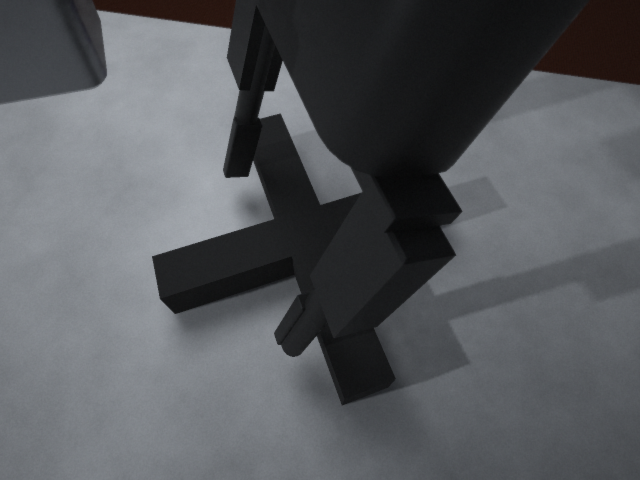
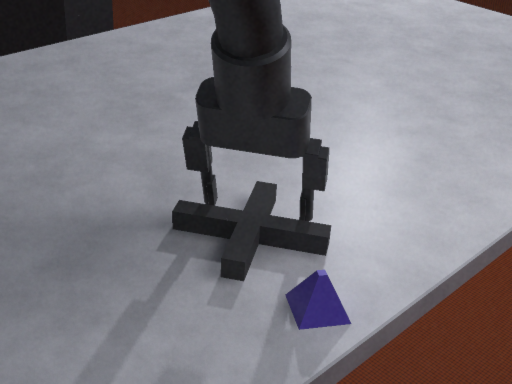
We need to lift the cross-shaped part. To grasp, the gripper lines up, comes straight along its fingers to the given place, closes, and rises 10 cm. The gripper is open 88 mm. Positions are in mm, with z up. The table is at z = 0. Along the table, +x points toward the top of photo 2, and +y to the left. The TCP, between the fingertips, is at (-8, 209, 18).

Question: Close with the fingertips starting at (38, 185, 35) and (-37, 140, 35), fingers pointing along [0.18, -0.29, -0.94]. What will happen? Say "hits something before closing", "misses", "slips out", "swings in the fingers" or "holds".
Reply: misses
